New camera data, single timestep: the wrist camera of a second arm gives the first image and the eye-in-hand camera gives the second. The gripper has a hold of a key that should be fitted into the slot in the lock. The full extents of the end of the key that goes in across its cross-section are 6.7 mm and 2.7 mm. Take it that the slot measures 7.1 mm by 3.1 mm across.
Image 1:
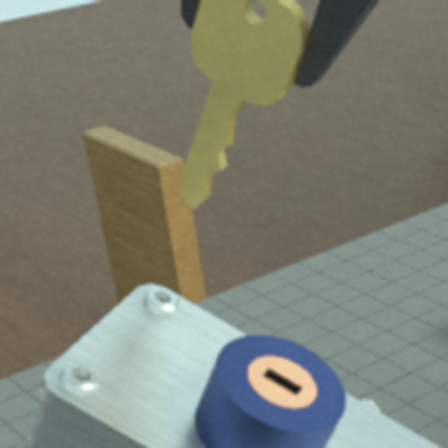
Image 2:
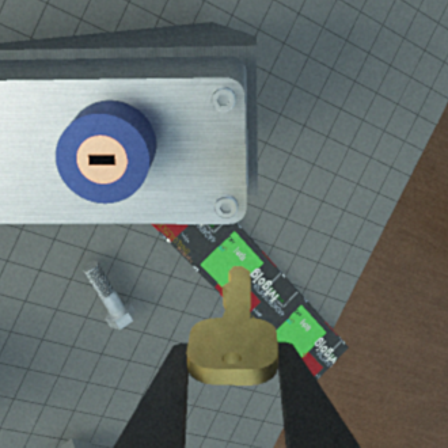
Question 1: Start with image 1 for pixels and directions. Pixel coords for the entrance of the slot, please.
(282, 381)

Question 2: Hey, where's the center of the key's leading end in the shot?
(193, 203)

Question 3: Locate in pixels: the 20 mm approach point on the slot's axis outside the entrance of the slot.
(322, 295)

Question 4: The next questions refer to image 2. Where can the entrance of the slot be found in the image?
(101, 159)

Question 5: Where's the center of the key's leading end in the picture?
(237, 270)

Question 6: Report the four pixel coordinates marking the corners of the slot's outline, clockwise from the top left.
(87, 154), (115, 153), (116, 165), (88, 165)

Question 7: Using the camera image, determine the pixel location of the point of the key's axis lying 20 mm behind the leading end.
(235, 312)

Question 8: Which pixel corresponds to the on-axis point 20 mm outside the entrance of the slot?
(83, 189)

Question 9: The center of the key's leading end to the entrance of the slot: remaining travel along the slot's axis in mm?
3.9 mm

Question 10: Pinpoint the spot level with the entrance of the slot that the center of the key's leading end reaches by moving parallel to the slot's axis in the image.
(238, 263)

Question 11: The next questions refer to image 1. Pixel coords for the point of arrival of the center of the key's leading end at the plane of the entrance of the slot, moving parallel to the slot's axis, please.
(187, 219)

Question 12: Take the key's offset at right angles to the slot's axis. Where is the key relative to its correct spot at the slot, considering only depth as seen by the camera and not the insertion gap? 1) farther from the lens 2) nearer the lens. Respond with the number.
1

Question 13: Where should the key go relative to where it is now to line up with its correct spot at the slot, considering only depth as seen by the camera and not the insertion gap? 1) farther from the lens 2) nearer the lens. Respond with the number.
2

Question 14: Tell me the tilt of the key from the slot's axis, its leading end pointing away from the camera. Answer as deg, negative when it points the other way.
0.0

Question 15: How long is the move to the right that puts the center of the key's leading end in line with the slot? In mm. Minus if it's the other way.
26.7

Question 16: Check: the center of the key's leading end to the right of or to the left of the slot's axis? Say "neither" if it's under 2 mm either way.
Left

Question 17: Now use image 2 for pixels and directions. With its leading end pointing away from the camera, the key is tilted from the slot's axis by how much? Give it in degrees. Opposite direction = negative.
0.0
